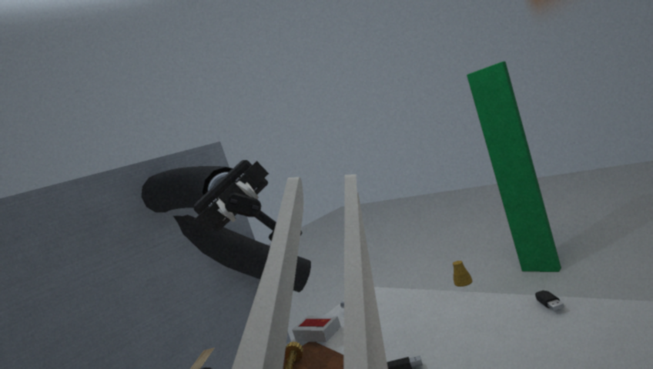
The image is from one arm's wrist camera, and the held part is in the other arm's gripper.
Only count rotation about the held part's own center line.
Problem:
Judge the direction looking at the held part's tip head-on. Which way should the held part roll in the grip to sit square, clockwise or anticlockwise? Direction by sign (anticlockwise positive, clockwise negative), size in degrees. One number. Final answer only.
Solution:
-29
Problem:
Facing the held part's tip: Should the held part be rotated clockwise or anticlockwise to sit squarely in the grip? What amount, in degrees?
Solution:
29 degrees clockwise
